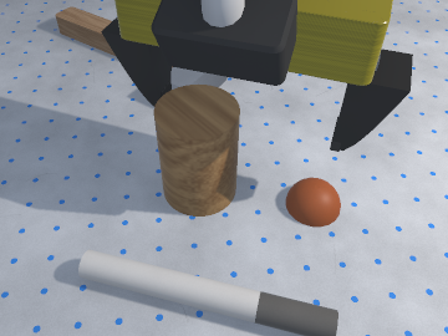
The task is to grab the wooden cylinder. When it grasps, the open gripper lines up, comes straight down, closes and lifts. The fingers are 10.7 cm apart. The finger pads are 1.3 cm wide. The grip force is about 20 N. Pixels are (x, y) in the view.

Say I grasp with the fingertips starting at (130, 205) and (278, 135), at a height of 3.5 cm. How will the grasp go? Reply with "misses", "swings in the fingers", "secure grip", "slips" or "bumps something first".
secure grip
